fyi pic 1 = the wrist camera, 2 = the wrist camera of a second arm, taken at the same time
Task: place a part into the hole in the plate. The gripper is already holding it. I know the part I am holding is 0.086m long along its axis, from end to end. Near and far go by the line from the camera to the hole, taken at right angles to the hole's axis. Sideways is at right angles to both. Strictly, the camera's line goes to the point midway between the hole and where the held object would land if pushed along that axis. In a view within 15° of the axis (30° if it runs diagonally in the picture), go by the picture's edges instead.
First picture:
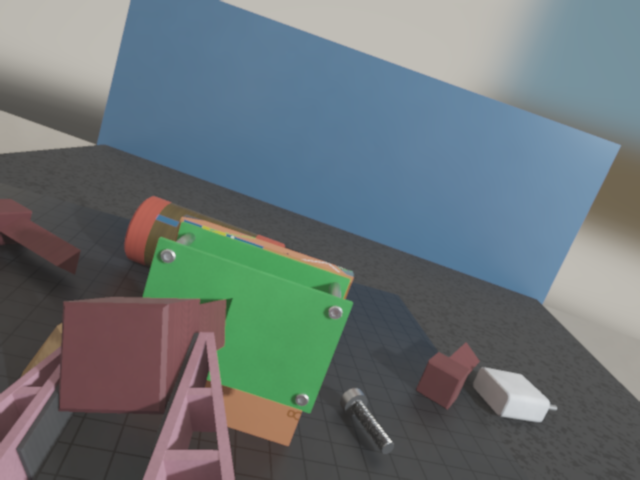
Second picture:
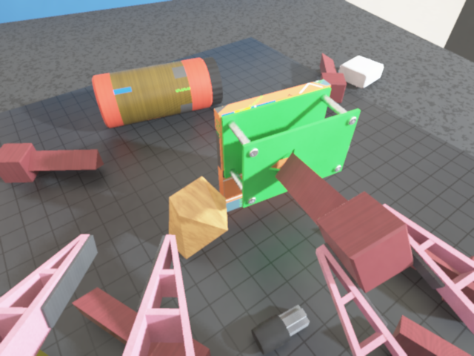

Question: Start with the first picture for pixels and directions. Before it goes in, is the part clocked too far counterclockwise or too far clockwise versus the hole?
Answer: counterclockwise
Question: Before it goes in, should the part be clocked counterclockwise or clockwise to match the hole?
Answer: clockwise
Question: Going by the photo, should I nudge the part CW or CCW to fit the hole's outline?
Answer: Nudge it 19° CW.
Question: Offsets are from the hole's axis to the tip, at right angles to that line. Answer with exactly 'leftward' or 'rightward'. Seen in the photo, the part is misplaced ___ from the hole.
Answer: rightward
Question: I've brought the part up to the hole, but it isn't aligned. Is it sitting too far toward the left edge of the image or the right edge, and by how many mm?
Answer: The right edge, 1.4 mm
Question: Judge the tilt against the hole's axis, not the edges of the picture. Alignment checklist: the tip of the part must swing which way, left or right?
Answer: left
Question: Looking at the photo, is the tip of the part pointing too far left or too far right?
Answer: It's pointing too far right.
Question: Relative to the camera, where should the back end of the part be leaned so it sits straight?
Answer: Away from the camera
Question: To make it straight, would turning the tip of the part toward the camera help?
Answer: Yes
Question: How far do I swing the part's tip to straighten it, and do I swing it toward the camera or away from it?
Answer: 15°, toward the camera
